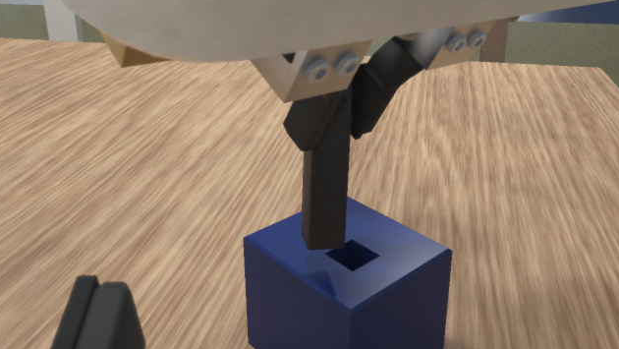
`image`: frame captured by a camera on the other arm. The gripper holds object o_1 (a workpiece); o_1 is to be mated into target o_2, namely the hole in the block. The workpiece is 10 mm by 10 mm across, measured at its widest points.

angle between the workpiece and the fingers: 32°

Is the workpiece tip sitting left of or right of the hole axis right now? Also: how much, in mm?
8 mm left

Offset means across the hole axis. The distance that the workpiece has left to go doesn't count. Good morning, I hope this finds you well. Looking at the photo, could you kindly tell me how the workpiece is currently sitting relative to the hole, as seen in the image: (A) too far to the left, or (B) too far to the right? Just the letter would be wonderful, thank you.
A

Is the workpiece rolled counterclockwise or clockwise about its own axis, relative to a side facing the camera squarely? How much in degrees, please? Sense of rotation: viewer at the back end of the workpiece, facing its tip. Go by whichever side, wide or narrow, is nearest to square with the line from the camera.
15° counterclockwise
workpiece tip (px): (322, 240)

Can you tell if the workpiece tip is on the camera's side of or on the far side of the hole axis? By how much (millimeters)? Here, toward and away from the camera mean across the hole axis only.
6 mm to the camera's side
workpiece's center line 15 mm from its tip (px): (324, 188)

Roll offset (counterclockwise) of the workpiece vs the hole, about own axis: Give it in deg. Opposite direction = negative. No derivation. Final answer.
-29

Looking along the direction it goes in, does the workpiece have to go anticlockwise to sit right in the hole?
Yes

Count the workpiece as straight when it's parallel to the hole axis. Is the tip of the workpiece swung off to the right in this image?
No.

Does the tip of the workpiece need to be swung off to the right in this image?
Yes.
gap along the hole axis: 8 mm
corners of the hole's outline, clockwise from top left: (324, 253), (352, 239), (380, 255), (352, 271)
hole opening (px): (352, 254)

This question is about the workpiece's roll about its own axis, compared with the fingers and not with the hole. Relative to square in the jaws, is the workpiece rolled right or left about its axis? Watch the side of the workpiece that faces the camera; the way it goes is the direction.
left
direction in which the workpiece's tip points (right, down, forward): [-0.03, 0.97, 0.24]

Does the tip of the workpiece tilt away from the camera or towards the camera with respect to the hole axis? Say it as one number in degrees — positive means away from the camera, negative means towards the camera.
-6

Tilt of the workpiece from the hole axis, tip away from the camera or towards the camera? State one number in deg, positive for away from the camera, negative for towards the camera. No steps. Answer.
-6
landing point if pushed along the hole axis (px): (322, 266)
